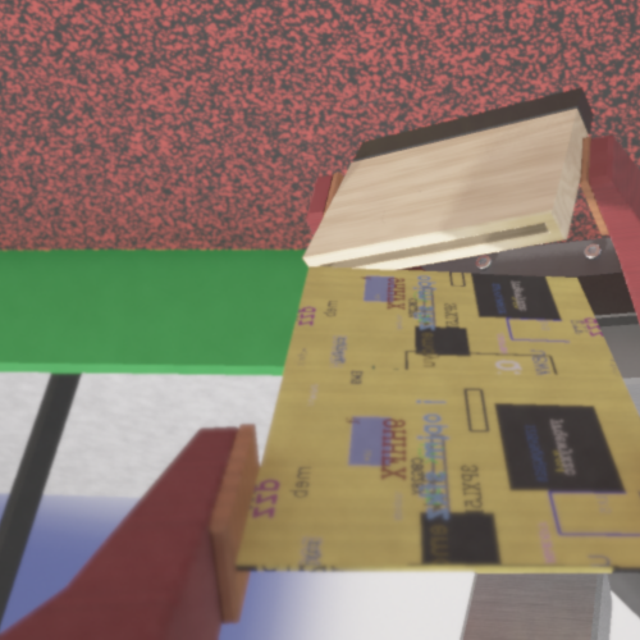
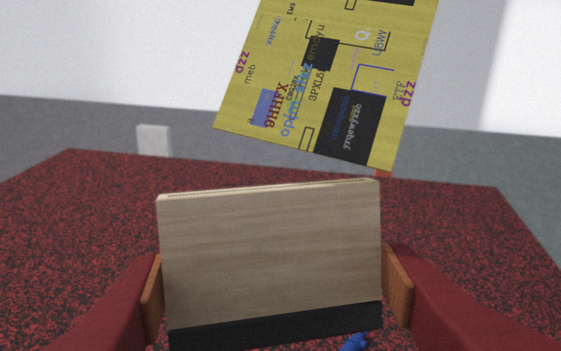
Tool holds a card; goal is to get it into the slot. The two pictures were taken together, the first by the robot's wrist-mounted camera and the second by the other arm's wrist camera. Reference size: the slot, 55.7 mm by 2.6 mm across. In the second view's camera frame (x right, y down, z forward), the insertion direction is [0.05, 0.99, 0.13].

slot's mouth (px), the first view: (427, 250)
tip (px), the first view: (445, 273)
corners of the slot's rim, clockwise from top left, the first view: (318, 265), (544, 223), (548, 232), (324, 273)
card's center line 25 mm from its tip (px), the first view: (451, 329)
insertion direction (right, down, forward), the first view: [0.20, -0.68, 0.71]
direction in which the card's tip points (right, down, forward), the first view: [-0.10, -0.36, 0.93]
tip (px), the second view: (295, 148)
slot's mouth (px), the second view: (270, 187)
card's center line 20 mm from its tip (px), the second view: (316, 85)
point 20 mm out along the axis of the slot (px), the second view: (266, 115)
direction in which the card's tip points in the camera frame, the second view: [-0.31, 0.93, -0.20]
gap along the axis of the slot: 10.2 mm
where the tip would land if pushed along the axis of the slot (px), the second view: (297, 184)
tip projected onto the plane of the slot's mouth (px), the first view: (457, 239)
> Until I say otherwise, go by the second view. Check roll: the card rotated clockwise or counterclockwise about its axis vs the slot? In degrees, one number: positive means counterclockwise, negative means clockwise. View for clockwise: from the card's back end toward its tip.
-28
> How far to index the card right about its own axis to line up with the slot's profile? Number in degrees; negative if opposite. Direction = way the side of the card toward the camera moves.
28
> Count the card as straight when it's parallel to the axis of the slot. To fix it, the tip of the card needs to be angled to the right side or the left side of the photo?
It needs to be angled to the right side.
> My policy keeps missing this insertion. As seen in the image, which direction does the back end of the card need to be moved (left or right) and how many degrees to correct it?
Left, 21 degrees
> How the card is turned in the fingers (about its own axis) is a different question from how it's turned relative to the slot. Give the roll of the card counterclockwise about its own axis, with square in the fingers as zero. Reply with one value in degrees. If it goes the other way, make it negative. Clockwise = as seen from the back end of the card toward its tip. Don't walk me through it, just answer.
-5
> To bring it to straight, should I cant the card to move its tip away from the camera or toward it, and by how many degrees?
Tip away from the camera, 19°
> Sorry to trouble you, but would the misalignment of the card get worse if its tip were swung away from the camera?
No
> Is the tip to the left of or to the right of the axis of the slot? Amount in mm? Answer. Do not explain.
right, 7.6 mm
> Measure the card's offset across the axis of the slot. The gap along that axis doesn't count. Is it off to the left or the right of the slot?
right
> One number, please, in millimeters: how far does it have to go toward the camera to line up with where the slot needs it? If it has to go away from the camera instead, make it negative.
+2.8 mm
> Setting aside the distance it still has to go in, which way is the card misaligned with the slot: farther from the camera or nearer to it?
Farther
